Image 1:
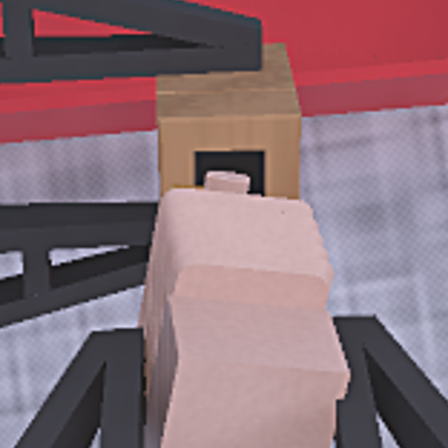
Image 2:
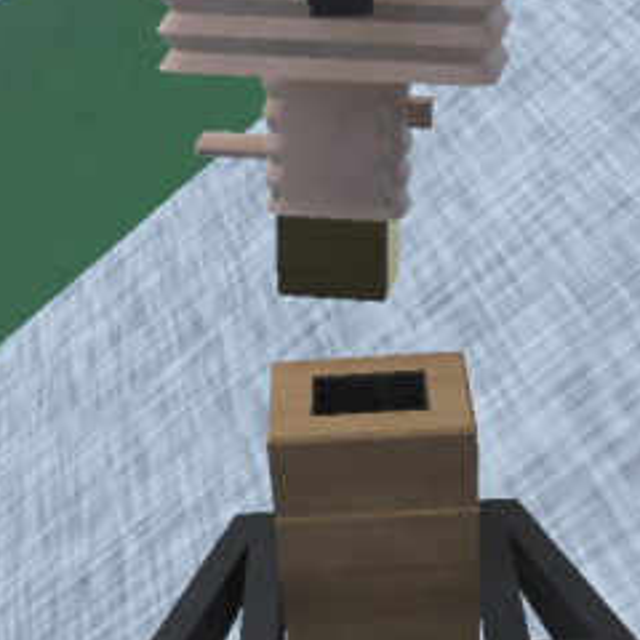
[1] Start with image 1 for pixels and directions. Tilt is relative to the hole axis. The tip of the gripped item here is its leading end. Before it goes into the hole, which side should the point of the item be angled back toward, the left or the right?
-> It should be angled back toward the right.
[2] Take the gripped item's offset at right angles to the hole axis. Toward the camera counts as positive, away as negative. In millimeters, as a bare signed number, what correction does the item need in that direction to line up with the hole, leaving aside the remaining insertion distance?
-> -2.3
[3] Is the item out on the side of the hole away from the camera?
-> No
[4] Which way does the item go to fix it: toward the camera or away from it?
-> Away from the camera, 2.3 mm.
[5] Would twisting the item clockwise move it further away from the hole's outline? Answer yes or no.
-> Yes
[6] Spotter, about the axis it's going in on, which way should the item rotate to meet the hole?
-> Counterclockwise
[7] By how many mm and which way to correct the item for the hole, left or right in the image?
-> 3.8 mm right
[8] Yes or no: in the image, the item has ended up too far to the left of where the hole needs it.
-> Yes
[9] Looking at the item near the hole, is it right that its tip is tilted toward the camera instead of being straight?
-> Yes
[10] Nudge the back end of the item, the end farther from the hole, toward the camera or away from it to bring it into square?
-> Toward the camera
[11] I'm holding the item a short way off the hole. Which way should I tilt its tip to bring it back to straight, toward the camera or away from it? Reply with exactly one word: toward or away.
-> away
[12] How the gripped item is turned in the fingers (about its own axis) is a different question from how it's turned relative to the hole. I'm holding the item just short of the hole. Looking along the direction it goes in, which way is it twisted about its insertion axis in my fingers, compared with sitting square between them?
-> Clockwise
